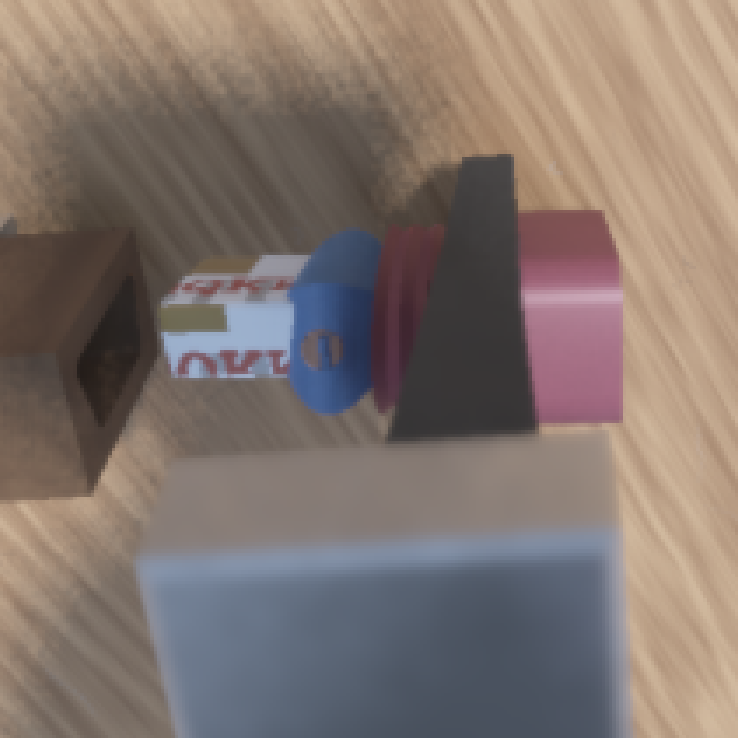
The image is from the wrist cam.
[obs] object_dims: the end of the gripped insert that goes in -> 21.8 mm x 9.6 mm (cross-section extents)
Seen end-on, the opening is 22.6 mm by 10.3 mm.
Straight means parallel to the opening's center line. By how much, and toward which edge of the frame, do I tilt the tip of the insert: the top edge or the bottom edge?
3° toward the bottom edge
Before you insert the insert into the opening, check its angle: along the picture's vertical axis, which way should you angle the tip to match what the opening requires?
Down
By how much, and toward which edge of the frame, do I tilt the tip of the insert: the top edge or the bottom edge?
3° toward the bottom edge
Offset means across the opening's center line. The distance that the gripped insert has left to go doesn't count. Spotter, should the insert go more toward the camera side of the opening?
No
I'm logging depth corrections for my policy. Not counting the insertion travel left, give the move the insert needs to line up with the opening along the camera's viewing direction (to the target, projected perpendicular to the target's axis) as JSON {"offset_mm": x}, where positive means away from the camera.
{"offset_mm": 2}
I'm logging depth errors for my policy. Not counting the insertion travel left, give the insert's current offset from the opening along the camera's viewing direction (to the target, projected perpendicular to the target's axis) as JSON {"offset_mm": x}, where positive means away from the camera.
{"offset_mm": -2}
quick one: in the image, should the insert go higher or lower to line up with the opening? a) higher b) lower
b
